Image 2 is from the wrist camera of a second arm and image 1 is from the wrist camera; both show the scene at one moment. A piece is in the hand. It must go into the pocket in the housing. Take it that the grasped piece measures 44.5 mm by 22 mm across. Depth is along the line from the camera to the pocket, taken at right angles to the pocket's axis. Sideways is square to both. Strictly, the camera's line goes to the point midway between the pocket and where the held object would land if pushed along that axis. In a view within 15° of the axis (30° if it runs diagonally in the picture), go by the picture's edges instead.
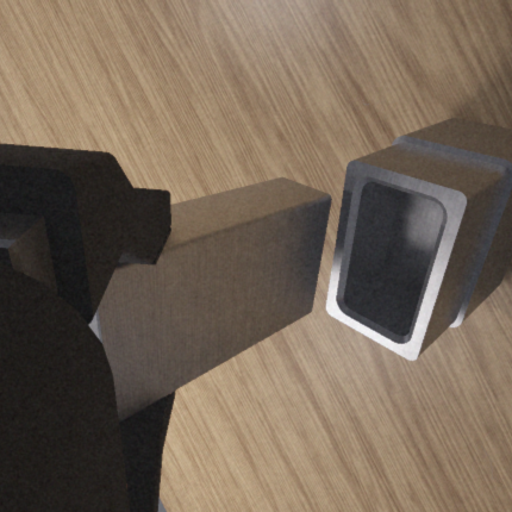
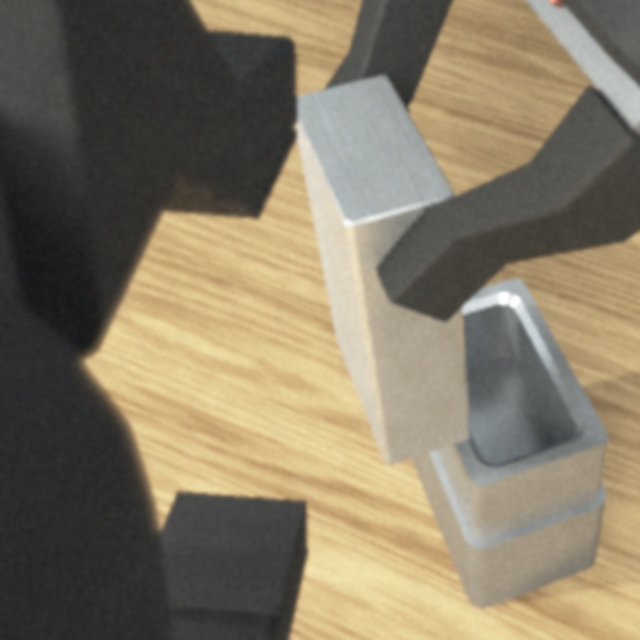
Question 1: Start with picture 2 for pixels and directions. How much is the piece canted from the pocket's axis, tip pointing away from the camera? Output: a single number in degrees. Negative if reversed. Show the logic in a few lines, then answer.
Tip at (401, 386)
50 mm back along its center line: (381, 243)
If it were straight, that would be at (386, 254)
The difference has a component of 11.6 px further from the camera
At about 3.34 px/mm, that's 11.6 / 3.34 = 3.5 mm
Its back end leans asin(3.5 / 50) = 4° that way, so its tip points nearer to the camera
Answer: -4

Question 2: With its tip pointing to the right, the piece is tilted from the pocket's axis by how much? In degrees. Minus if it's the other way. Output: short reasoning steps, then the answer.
Tip at (401, 386)
50 mm back along its center line: (381, 243)
If it were straight, that would be at (386, 254)
The difference has a component of 5.3 px to the left
At about 4.55 px/mm, that's 5.3 / 4.55 = 1.2 mm
Its back end leans asin(1.2 / 50) = 1° that way, so its tip points to the right
Answer: 1

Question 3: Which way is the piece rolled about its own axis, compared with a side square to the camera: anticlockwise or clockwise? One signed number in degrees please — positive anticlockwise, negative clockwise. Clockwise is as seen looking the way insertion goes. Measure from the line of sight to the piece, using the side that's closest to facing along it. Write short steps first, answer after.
Across its tip, its midline runs from (361, 399) to (440, 374)
Square to the camera, that would run from (359, 392) to (442, 380)
So it's rolled about 12° anticlockwise
Answer: 12

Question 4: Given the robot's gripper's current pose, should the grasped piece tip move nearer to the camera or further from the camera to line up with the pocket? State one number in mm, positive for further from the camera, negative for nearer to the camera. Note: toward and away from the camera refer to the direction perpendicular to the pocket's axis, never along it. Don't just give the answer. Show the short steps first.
Picture 2: tip at (401, 386), pocket at (499, 374)
Picture 1: tip at (296, 247), pocket at (383, 265)
Let g be the gap along the axis, d the offset away from picture 2's camera, and s the offset to the right in picture 2
s ≈ -25.8 mm
In picture 2 it looks -3.4 mm out along the axis: 0.58 g + 0.81 d + 0.06 s = -3.4
In picture 1 it looks 19.9 mm out along the axis: 0.62 g - 0.74 d - 0.25 s = 19.9
Solving: g = 10.2 mm, d = -9.6 mm
Answer: 9.6
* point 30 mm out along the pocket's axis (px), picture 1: (325, 303)
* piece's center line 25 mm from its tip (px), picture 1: (244, 268)
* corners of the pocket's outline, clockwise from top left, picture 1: (360, 180), (443, 207), (403, 343), (338, 307)
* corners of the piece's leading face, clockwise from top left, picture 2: (337, 339), (413, 316), (470, 437), (387, 466)
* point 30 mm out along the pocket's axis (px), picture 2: (500, 303)
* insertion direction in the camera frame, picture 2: [0.00, 0.66, 0.75]
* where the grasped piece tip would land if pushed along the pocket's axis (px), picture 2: (403, 409)
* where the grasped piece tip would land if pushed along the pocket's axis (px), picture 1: (315, 237)
